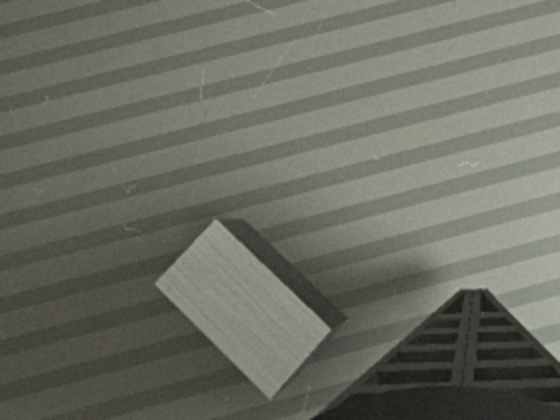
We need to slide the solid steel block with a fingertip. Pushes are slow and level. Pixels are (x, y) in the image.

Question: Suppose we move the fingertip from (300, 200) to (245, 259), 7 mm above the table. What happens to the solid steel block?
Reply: It slides, and turns counterclockwise by about 30° (seen from above).
